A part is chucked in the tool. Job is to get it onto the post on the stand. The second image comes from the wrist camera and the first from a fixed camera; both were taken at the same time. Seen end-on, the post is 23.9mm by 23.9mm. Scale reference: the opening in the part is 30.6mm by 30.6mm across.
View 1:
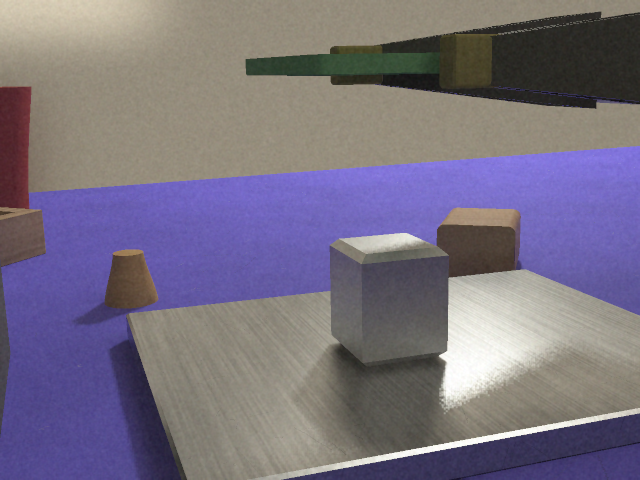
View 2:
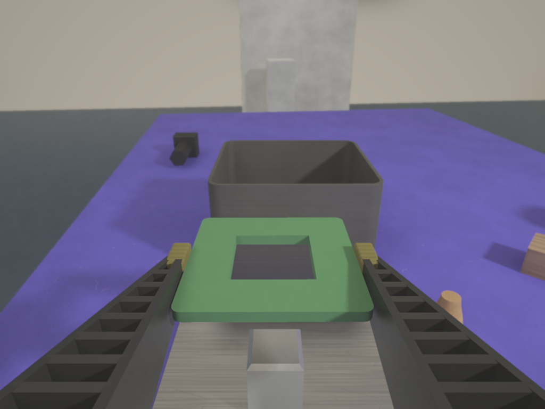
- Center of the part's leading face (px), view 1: (395, 73)
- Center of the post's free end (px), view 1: (387, 242)
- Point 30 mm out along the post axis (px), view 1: (386, 128)
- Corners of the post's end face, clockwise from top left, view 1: (338, 238), (406, 232), (438, 246), (366, 253)
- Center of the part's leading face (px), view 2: (272, 264)
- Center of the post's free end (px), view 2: (275, 345)
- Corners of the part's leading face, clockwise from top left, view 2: (204, 226), (340, 225), (374, 322), (170, 323)
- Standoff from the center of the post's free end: 43.7 mm
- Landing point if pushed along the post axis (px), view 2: (272, 348)
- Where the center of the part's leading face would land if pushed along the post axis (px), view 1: (395, 242)
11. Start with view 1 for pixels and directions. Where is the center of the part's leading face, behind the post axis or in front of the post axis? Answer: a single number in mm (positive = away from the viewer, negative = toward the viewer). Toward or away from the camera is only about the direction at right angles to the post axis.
-0.3
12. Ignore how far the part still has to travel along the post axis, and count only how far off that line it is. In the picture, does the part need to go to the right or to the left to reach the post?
It needs to go to the left.
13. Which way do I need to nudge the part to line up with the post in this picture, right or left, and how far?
Left, 2.3 mm
